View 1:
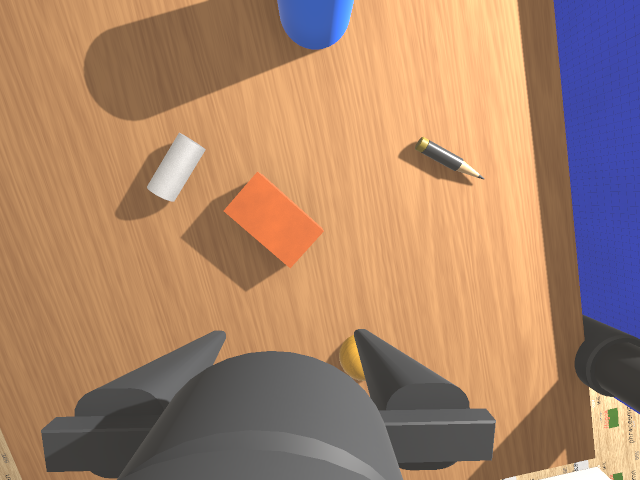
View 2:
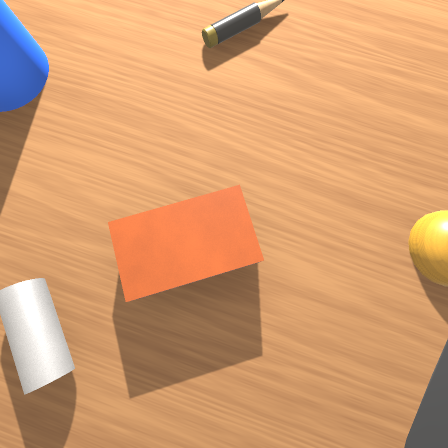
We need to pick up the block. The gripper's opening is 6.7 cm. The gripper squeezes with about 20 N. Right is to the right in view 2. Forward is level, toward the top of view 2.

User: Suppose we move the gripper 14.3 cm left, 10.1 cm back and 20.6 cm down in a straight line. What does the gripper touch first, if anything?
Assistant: Nothing
